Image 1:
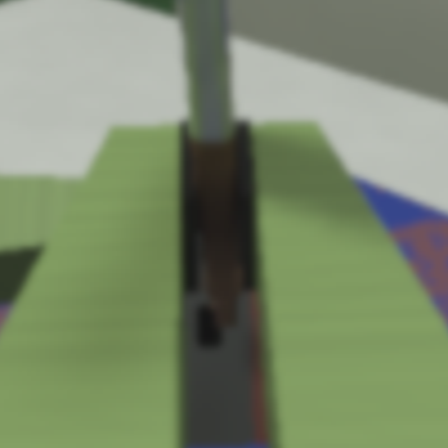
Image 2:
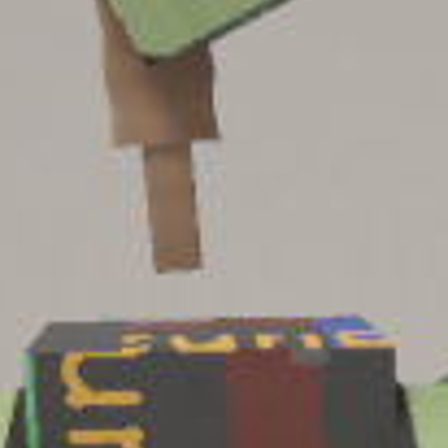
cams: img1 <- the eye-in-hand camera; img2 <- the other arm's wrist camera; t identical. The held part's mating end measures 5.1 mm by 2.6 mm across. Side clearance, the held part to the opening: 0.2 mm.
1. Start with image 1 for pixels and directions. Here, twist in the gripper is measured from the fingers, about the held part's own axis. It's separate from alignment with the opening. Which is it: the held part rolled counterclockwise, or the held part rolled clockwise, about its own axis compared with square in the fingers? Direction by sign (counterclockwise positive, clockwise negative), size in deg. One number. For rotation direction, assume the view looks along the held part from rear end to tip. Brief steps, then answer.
Across its tip, its midline runs from (214, 310) to (237, 309)
Square in the fingers, that would run from (214, 310) to (237, 309)
So it's rolled about 0°
So: 0

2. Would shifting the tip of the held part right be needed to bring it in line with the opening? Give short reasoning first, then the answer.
Tip at (225, 309), opening at (209, 325)
Gap along the axis ≈ 6.3 mm
Pushed straight in, it lands at (226, 331)
Its miss has a component of 16.3 px right
Scale that way ≈ 8.31 px/mm
Offset = 16.3 / 8.31 = 2.0 mm
So: no

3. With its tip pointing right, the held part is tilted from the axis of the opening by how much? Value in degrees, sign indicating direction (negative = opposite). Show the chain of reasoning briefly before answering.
Tip at (225, 309)
50 mm back along its center line: (207, 48)
If it were straight, that would be at (221, 75)
The difference has a component of 12.4 px left
At about 11.37 px/mm, that's 12.4 / 11.37 = 1.1 mm
Its rear end leans asin(1.1 / 50) = 1° that way, so its tip points right
So: 1

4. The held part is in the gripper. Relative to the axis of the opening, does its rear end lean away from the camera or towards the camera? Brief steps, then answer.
If it were straight, the held part would be seen about 24° from end-on
It's seen about 28° from end-on
Its rear end leans 28 - 24 = 4° away from the camera, so its tip points towards the camera
So: away
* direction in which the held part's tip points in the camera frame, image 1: [-0.07, 0.46, 0.88]
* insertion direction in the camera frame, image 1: [-0.10, 0.41, 0.91]
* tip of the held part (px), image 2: (178, 270)
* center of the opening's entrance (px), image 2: (173, 333)
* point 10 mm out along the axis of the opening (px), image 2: (169, 235)
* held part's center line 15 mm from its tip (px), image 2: (163, 121)
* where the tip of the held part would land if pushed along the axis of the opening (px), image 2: (180, 331)
